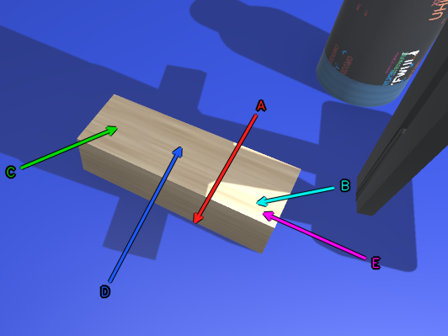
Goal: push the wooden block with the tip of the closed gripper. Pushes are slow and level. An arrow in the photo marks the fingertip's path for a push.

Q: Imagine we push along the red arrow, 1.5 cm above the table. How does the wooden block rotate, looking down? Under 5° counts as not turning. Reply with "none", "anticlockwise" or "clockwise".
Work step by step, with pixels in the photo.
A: The push goes from (255, 115) to (195, 221).
In the photo, it goes mostly down.
The center of mass is at (183, 169). Projected to the push's height, it's at (183, 164).
The push's line passes right of the center of mass.
Pushing down, right of the center of mass, turns it clockwise.
Answer: clockwise
